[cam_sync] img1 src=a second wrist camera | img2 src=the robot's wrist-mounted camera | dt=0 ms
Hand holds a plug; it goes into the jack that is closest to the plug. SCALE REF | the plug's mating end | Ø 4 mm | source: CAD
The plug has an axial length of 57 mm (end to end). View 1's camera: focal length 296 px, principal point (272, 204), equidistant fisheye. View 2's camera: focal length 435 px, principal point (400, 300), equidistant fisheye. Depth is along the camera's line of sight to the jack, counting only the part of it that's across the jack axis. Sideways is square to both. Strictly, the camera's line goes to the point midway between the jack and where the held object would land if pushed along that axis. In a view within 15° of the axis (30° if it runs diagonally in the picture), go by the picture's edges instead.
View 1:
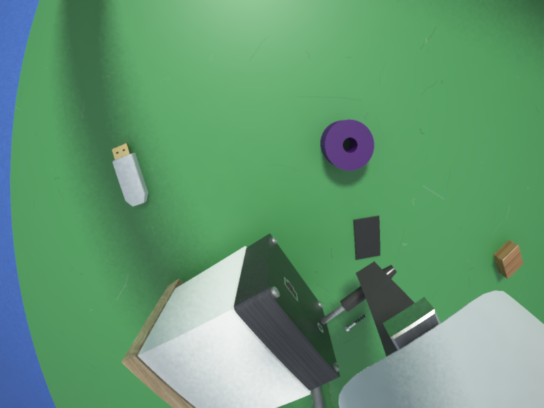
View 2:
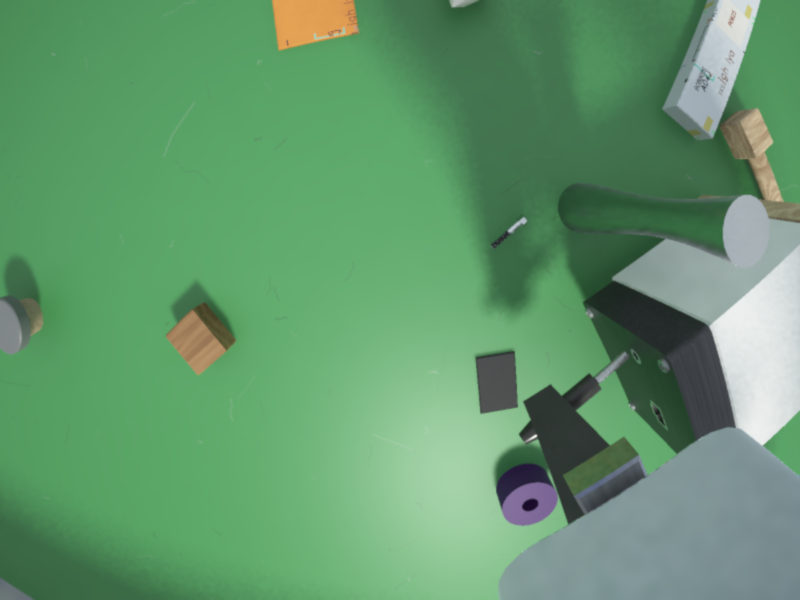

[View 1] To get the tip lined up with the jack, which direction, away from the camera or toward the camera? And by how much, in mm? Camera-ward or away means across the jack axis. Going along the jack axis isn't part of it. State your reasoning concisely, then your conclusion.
View 1: tip at (321, 322), jack at (320, 327)
View 2: tip at (627, 353), jack at (635, 356)
Let g be the gap along the axis, d the offset away from view 1's camera, and s the offset downward in view 1
s ≈ -2.7 mm
In view 1 it looks 2.3 mm out along the axis: 0.98 g + 0.21 d = 2.3
In view 2 it looks -3.2 mm across the axis (down is positive): -0.95 d - 0.31 s = -3.2
Solving: g = 1.4 mm, d = 4.2 mm
Answer: toward, 4.2 mm
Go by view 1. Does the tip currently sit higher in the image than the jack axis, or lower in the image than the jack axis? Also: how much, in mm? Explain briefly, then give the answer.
Tip at (321, 322), jack at (320, 327)
Gap along the axis ≈ 1.5 mm
Pushed straight in, it lands at (319, 323)
Its miss has a component of 4.2 px up in the image
Scale that way ≈ 1.53 px/mm
Offset = 4.2 / 1.53 = 2.7 mm
Answer: higher, 2.7 mm
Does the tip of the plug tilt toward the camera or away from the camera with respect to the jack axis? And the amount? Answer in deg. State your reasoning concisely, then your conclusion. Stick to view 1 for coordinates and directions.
If it were straight, the plug would be seen about 79° from end-on
It's seen about 74° from end-on
Its tail end leans 79 - 74 = 5° toward the camera, so its tip points away from the camera
Answer: away, 5 degrees
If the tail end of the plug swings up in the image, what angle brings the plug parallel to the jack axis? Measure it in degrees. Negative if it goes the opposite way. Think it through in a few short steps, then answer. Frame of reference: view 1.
Tip at (321, 322)
50 mm back along its center line: (385, 275)
If it were straight, that would be at (389, 282)
The difference has a component of 8.0 px up in the image
At about 1.57 px/mm, that's 8.0 / 1.57 = 5.1 mm
Its tail end leans asin(5.1 / 50) = 6° that way, so its tip points down in the image
Answer: -6
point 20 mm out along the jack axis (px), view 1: (348, 312)
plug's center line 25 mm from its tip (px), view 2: (582, 391)
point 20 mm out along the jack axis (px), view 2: (597, 383)
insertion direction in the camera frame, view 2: [0.83, -0.54, -0.13]
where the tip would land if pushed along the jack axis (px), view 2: (630, 351)
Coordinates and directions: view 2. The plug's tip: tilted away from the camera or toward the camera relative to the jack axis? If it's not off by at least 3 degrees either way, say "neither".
toward
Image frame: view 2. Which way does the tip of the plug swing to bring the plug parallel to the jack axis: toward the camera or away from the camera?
away
